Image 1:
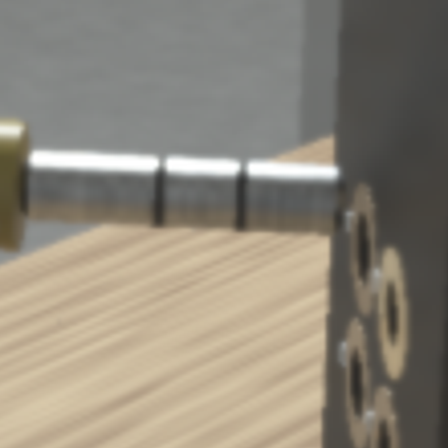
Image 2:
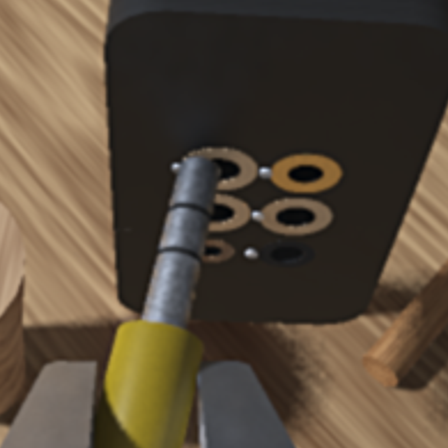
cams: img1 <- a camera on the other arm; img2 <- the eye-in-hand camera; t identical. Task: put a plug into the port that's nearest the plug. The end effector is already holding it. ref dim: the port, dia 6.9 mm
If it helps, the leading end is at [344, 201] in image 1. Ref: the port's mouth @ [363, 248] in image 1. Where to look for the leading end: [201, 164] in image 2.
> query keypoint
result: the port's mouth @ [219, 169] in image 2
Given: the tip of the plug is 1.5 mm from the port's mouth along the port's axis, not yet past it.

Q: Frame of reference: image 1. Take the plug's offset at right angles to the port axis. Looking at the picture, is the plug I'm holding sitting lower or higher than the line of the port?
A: higher
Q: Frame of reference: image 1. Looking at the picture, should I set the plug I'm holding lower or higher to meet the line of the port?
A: lower
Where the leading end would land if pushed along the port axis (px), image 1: [359, 201]
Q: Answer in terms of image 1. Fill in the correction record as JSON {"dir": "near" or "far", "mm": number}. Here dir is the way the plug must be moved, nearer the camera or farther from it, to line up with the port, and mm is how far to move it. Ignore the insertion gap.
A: {"dir": "near", "mm": 1.3}
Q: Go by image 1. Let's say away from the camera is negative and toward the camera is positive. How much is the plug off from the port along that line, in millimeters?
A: -1.3 mm
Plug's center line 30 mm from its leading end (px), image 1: [22, 186]
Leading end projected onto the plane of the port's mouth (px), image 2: [201, 156]
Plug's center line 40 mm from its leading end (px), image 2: [145, 405]
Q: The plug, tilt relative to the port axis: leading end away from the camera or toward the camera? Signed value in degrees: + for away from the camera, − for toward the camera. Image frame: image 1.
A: -8
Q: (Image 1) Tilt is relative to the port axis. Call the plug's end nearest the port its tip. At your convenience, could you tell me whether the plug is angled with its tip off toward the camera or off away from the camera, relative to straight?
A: Toward
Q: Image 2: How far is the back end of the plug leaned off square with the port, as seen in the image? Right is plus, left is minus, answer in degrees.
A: -8°
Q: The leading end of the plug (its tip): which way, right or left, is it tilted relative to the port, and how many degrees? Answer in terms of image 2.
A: Right, 8°
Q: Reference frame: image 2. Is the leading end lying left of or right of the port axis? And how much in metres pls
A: Left, 0.0028 m
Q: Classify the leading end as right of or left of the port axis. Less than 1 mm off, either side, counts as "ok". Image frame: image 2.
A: Left
